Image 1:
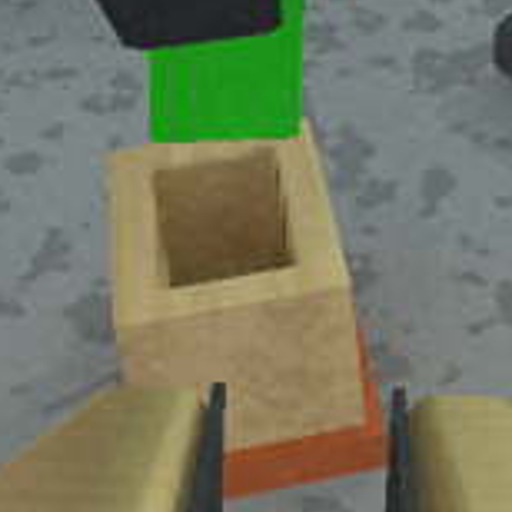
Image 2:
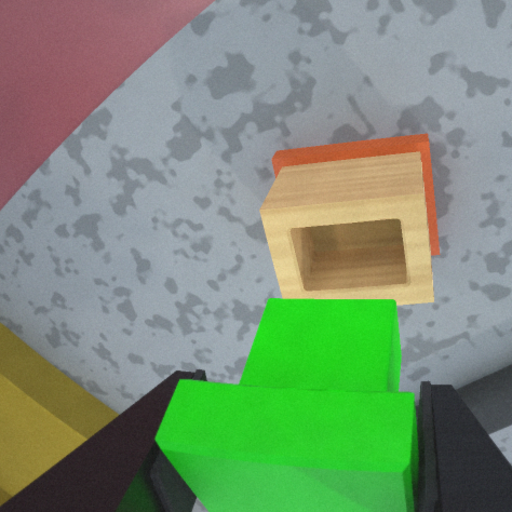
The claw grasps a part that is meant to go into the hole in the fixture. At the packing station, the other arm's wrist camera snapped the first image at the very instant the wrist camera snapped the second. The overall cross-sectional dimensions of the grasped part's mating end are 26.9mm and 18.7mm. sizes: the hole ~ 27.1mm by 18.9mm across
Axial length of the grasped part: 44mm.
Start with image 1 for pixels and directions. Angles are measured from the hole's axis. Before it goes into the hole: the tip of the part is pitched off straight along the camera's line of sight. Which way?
Away from the lens
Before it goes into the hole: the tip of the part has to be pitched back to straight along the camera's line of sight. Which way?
Toward the lens
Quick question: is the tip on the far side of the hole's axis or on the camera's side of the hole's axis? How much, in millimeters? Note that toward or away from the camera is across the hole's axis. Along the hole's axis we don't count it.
1.2 mm to the camera's side
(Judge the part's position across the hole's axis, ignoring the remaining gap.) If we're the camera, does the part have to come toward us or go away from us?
away from us
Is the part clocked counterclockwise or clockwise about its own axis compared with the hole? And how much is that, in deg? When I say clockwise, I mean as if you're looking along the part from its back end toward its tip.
3° clockwise
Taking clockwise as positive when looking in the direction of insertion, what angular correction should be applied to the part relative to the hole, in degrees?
-3°
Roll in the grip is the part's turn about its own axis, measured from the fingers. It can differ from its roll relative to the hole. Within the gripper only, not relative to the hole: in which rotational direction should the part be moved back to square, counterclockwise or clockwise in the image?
Clockwise
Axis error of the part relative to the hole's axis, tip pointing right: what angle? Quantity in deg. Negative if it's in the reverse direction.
-7
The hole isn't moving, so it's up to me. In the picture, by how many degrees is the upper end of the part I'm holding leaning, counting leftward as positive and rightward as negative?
-7°
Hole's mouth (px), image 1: x=220, y=213
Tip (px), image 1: x=221, y=82
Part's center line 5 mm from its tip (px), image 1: x=221, y=51
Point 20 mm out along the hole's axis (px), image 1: x=200, y=98
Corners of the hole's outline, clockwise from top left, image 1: x=149, y=168, x=273, y=147, x=298, y=262, x=158, y=288
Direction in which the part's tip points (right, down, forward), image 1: [-0.08, 0.81, 0.58]
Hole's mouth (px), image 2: x=349, y=258
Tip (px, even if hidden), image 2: x=336, y=327
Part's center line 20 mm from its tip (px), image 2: x=321, y=402
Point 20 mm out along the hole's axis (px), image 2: x=341, y=307
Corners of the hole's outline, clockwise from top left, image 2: x=288, y=229, x=400, y=219, x=408, y=285, x=304, y=292
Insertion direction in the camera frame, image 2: [0.07, -0.42, 0.91]
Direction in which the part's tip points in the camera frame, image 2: [0.11, -0.54, 0.84]
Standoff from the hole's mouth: 22.8 mm
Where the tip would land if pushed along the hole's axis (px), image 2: x=346, y=269
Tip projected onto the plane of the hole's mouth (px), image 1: x=242, y=214
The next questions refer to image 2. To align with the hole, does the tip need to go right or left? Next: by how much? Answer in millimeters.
0.2 mm right
